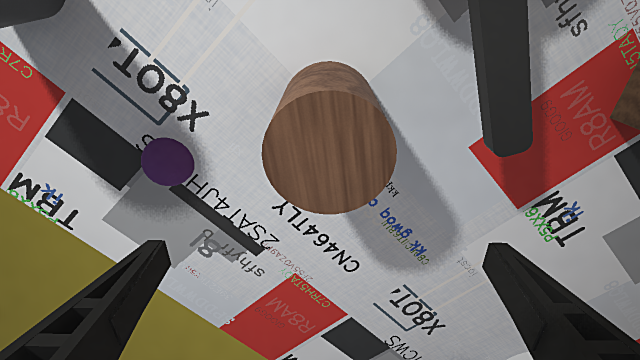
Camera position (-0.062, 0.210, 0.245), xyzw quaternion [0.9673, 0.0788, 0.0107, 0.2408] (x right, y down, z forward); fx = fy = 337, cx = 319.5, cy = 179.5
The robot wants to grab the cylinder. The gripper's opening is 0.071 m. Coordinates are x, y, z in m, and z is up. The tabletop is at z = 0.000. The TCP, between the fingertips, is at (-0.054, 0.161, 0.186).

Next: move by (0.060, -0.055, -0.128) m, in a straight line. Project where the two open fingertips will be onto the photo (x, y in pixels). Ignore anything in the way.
(348, 200) and (459, 201)

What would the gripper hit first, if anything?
The cylinder

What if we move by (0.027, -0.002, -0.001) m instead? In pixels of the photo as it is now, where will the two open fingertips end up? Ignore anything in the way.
(288, 271) and (592, 274)

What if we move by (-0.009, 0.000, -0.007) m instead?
(141, 228) and (436, 230)
